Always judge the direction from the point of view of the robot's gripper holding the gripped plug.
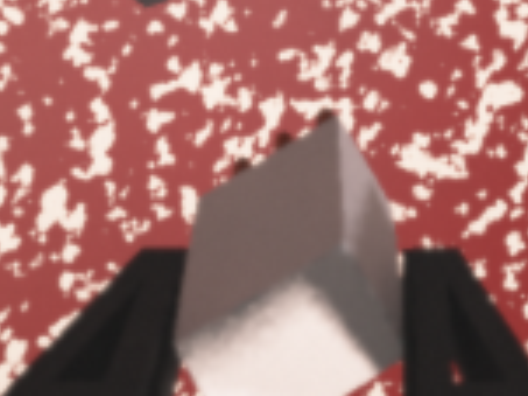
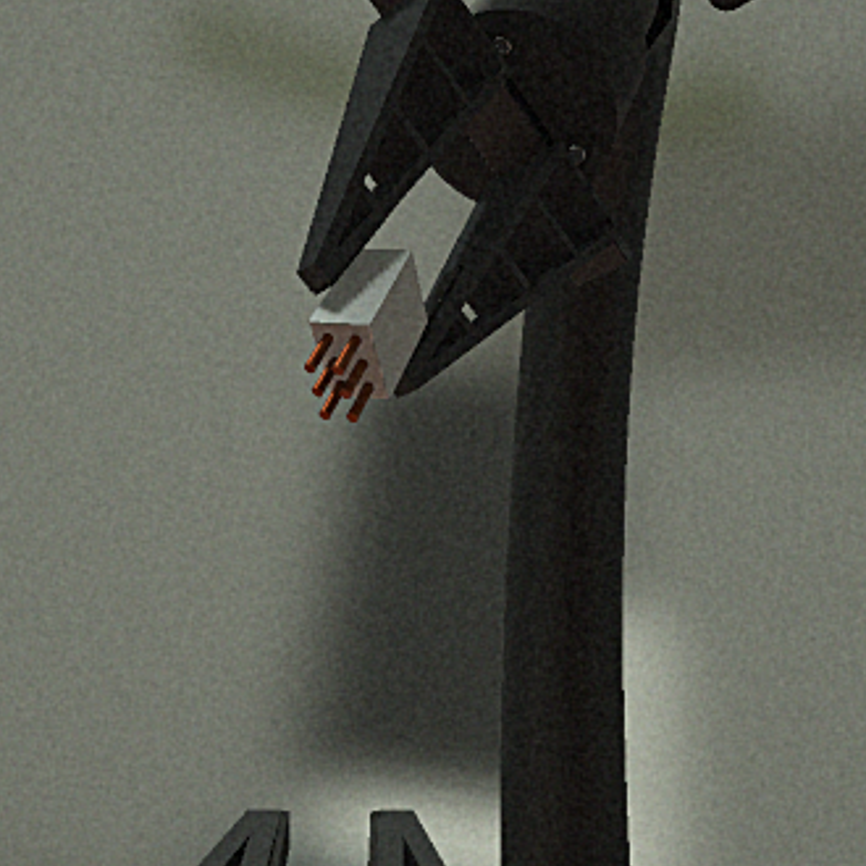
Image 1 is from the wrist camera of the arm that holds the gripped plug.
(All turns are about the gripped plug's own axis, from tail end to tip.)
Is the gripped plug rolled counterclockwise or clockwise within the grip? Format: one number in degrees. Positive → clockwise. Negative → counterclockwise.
-29
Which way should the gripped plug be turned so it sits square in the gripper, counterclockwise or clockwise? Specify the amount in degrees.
clockwise, 29°
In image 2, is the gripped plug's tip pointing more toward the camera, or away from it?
toward
